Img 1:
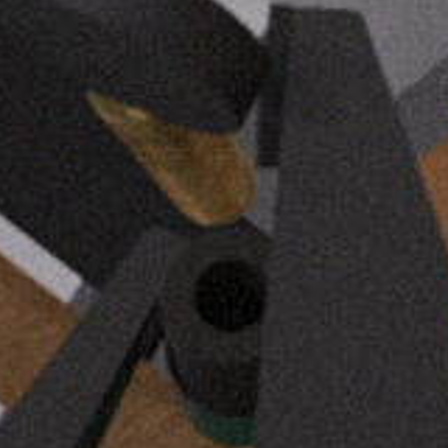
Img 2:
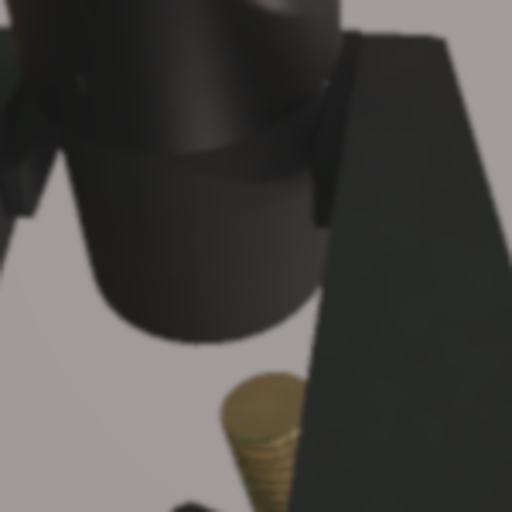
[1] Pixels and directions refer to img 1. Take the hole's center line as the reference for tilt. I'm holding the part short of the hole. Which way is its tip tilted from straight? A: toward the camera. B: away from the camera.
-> B
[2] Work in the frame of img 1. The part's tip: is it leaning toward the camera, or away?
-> away
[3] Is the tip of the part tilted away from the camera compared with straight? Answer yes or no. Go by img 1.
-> yes
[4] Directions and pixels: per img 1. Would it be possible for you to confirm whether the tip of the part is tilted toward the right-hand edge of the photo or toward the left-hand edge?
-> It is tilted toward the right-hand edge.
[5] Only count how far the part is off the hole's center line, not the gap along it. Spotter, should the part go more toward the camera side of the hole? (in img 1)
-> Yes
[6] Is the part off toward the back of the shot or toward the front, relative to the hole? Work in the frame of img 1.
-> Toward the back
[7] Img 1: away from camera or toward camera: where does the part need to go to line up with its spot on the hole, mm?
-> toward camera, 4 mm
